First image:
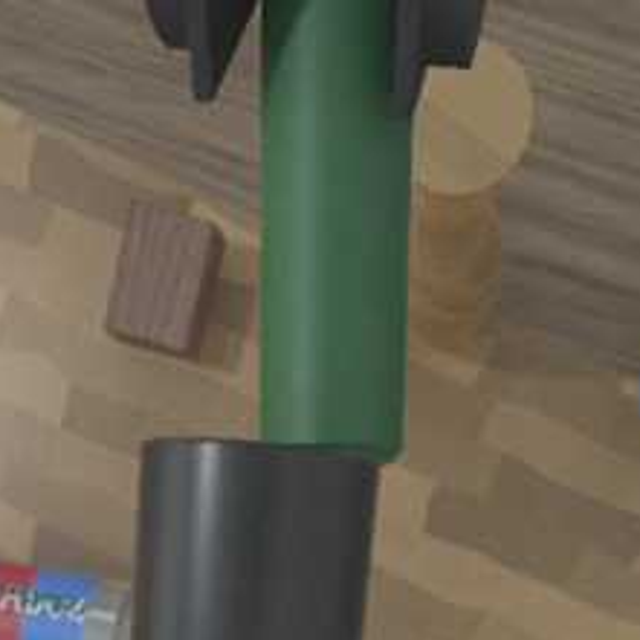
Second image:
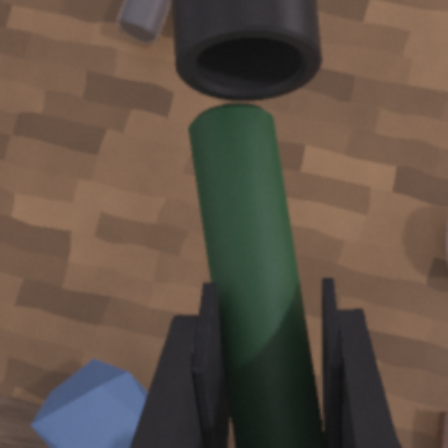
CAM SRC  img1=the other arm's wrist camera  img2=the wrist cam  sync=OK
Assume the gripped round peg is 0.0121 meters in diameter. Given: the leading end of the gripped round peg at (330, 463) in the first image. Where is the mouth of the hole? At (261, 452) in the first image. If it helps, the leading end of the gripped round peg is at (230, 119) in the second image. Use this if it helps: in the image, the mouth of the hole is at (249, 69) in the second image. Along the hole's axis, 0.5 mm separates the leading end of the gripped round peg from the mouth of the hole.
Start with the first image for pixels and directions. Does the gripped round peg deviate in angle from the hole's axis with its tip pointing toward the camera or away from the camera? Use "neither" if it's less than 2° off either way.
neither
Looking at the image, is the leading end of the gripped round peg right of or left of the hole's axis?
Right
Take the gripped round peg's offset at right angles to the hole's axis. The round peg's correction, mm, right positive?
-5.6 mm
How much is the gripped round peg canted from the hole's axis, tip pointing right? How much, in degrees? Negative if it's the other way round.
4
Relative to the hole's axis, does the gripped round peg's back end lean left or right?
Left
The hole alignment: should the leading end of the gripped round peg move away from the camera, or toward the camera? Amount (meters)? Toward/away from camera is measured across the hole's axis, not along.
0.0119 m toward
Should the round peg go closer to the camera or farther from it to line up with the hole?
Closer
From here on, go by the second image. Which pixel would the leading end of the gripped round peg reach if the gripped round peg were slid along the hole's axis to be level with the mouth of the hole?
(230, 115)
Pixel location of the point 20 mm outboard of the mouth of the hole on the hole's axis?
(261, 227)
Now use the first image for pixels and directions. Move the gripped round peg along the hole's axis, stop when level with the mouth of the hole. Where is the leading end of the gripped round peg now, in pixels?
(330, 469)
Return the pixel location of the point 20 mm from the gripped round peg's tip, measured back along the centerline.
(335, 200)
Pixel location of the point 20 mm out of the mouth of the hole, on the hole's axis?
(283, 151)
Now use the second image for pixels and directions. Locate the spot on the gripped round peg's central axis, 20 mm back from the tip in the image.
(251, 258)
